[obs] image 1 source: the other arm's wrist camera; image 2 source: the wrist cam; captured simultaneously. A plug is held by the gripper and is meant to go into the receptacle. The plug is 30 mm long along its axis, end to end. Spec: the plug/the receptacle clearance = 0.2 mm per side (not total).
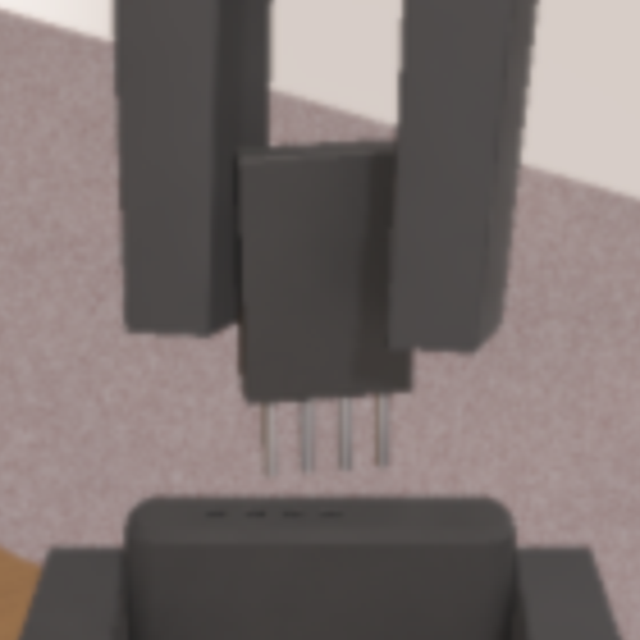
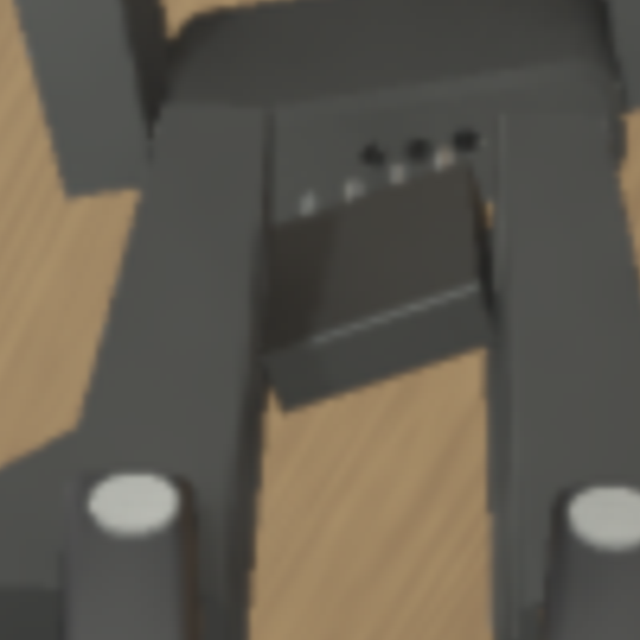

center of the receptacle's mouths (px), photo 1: (273, 512)
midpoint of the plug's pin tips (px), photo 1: (326, 469)
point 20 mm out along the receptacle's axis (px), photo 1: (271, 301)
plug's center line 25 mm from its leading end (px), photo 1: (322, 201)
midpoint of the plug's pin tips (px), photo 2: (378, 179)
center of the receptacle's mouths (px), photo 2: (443, 146)
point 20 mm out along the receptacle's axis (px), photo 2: (447, 263)
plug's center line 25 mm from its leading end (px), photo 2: (379, 320)
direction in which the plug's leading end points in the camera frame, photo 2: [0.00, -0.35, 0.94]
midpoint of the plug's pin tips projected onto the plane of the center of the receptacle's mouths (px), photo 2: (378, 156)
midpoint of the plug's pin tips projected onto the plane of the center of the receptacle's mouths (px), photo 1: (326, 512)
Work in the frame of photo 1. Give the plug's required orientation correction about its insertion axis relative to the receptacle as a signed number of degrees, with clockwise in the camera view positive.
11°
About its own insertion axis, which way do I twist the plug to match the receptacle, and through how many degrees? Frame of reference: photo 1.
Clockwise, through 11 degrees.
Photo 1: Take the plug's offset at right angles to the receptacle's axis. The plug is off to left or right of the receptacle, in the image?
Right
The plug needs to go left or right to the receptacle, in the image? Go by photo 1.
Left
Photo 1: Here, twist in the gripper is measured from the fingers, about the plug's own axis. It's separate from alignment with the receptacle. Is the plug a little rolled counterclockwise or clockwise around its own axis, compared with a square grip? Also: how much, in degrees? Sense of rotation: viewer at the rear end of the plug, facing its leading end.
counterclockwise, 22°
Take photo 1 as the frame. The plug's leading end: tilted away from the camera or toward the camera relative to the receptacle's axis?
away
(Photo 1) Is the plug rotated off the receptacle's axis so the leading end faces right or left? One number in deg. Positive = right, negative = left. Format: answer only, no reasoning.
1
